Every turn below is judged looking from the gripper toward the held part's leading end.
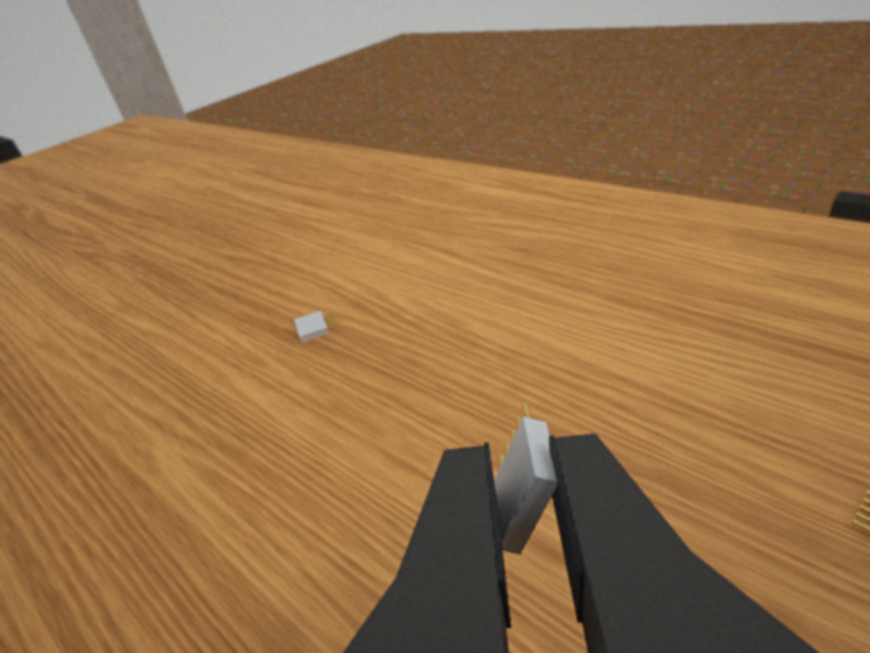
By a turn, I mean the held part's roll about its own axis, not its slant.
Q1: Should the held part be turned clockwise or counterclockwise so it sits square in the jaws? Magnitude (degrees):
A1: 25 degrees counterclockwise
